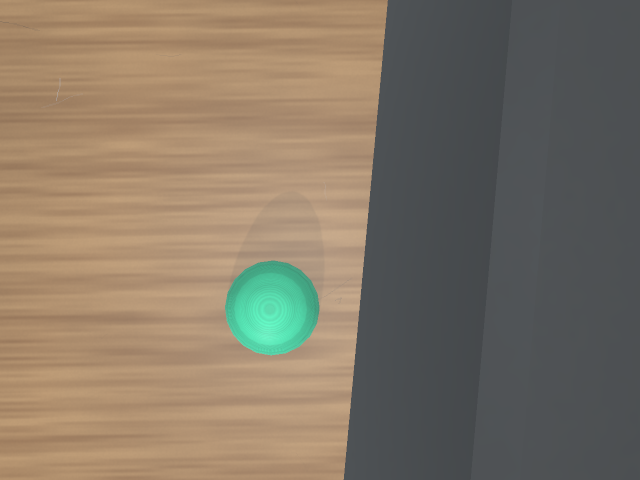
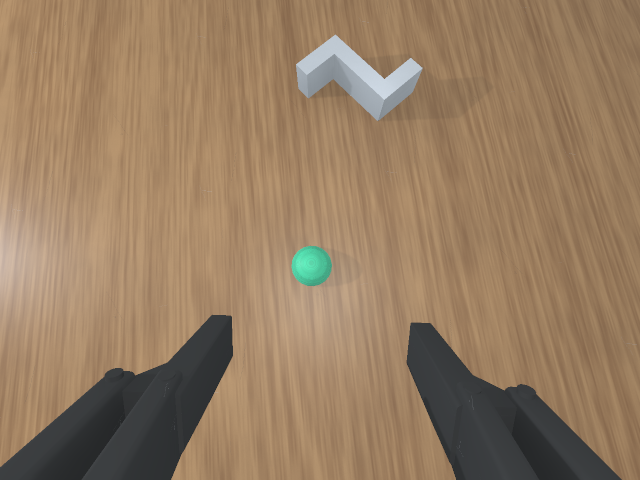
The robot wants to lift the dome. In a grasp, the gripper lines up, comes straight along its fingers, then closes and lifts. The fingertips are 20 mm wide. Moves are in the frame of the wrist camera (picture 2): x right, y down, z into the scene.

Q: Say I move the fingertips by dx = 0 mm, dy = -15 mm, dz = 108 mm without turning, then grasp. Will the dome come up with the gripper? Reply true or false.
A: false

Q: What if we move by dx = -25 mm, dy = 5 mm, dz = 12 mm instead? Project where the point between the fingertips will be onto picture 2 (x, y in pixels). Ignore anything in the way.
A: (266, 343)
